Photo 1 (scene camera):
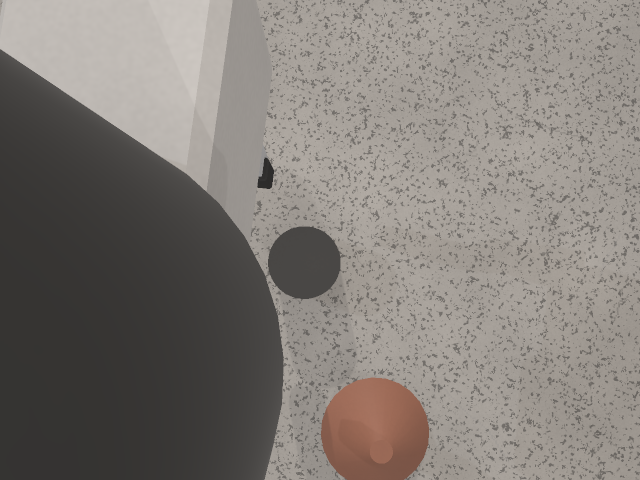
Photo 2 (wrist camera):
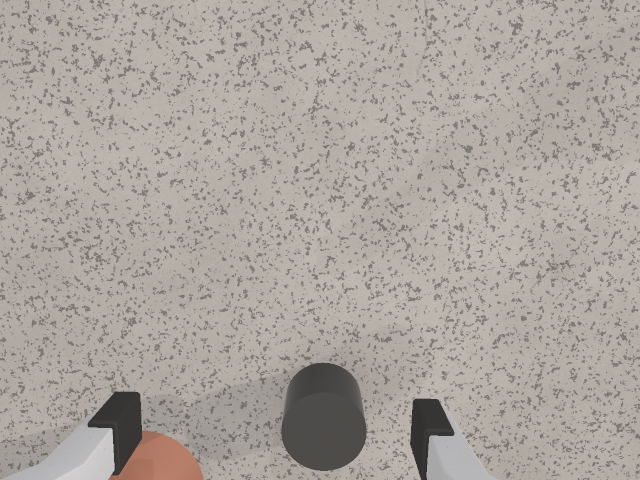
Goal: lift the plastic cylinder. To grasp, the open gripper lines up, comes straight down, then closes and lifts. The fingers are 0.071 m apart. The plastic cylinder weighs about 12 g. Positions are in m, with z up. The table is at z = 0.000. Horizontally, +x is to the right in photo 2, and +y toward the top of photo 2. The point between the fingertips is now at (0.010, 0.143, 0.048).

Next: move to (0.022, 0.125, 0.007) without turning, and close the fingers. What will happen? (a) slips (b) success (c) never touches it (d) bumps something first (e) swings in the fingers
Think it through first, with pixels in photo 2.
Open fingertips: (222, 401) and (421, 406)
Their height above the table: 0.007 m
Way in: clear.
The fingers overlap it by 0.016 m from their tips.
Width at the pads: 0.027 m
Once gripped, the pads press on it head-on.
Weight: about 12 g
Center of mass: (323, 413), 0.001 m horizontally from the middle of where it's gripped
The pads can hold that.
Answer: b
